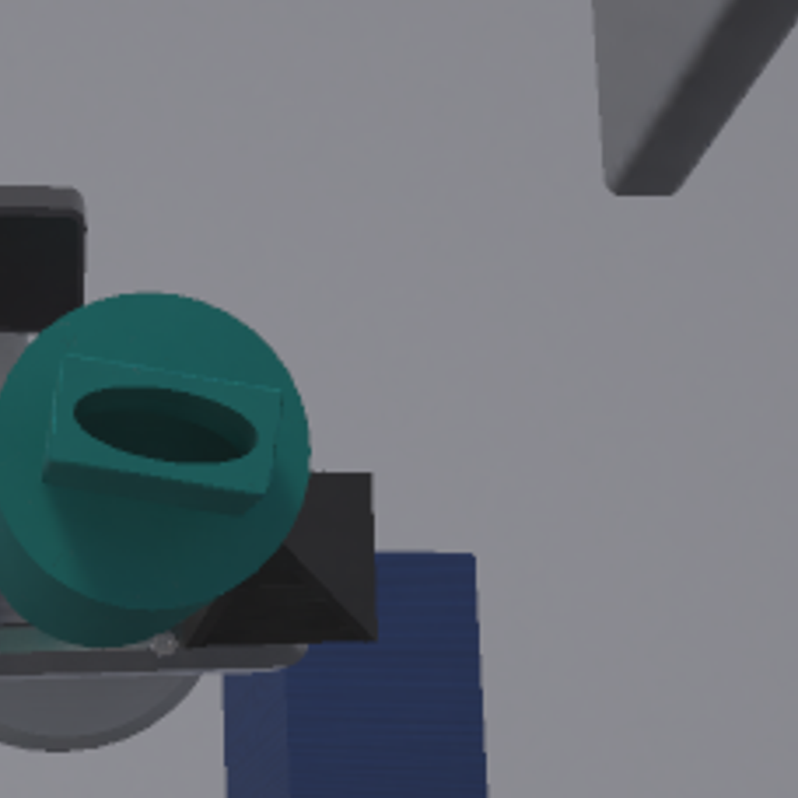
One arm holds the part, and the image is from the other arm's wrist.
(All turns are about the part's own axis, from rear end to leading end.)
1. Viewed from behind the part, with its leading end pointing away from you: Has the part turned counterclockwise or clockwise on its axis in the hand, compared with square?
Counterclockwise
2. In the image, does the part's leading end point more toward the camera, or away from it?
Toward
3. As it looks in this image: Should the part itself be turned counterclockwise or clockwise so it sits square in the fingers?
Counterclockwise
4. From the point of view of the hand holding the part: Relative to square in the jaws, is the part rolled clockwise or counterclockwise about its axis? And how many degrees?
Counterclockwise, 11°
